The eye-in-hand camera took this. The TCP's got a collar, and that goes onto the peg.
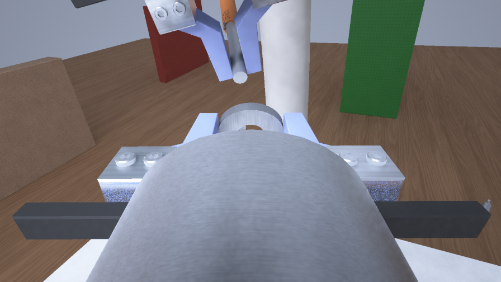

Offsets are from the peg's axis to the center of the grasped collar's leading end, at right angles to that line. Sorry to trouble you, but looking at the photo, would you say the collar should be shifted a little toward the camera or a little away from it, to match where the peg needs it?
toward

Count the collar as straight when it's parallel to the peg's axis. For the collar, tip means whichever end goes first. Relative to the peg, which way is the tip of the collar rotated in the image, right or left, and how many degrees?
Right, 7.2 degrees

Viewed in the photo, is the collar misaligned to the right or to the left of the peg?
Right

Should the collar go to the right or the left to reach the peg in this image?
The left
